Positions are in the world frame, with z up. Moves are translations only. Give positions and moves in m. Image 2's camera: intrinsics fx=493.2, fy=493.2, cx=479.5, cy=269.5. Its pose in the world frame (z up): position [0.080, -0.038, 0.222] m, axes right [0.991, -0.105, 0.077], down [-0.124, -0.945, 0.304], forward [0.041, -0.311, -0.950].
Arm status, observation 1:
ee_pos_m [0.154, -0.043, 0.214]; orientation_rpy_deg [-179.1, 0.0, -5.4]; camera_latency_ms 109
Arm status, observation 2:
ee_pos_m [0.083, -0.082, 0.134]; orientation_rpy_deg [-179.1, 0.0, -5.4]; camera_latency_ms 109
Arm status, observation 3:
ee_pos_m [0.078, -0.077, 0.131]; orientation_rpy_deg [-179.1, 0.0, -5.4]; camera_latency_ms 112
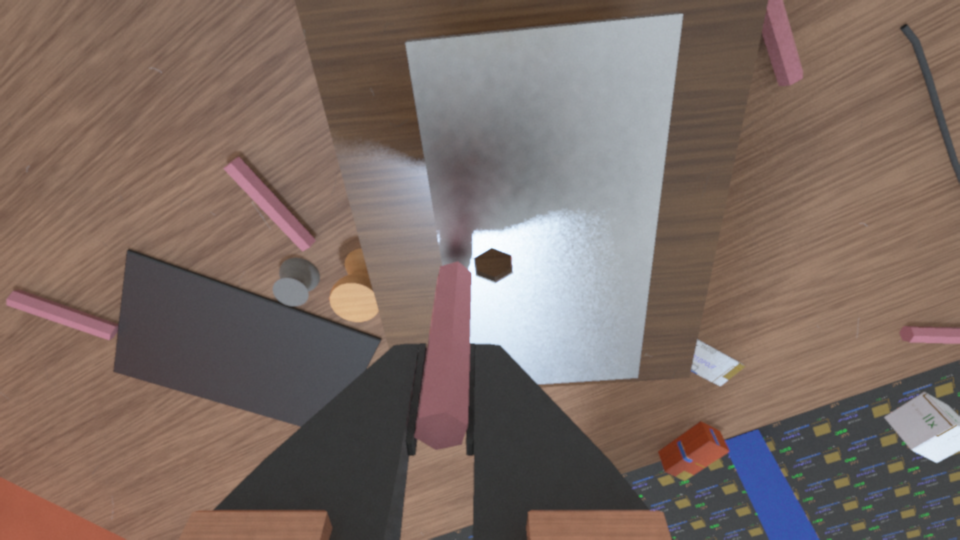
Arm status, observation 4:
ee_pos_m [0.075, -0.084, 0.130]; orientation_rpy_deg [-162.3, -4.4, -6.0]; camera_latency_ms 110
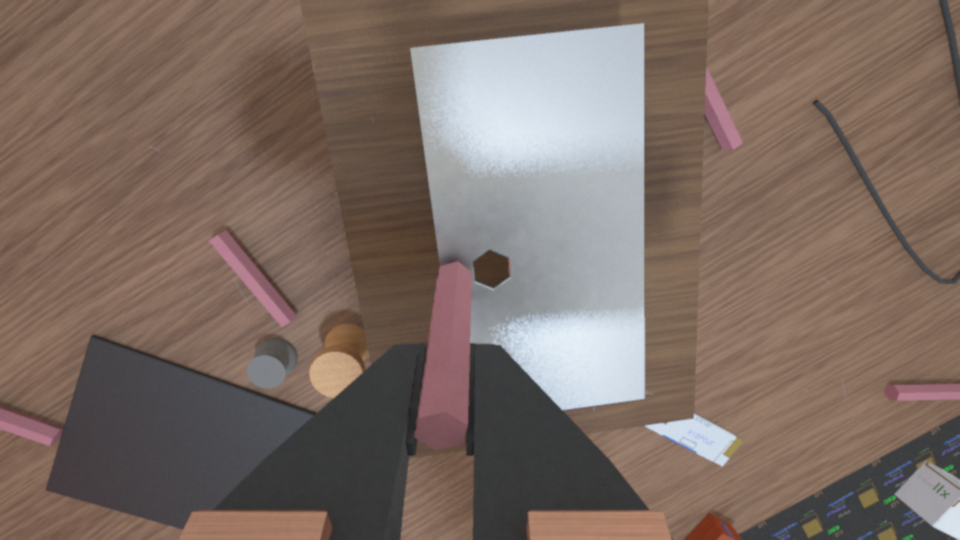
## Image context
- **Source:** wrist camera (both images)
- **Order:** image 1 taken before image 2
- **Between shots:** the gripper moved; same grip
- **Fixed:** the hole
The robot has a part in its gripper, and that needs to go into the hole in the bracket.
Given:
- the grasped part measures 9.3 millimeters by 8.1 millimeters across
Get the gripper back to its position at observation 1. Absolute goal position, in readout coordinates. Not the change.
[0.154, -0.043, 0.214]

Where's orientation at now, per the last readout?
[-162.3, -4.4, -6.0]

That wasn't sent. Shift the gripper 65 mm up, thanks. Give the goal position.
[0.075, -0.084, 0.195]
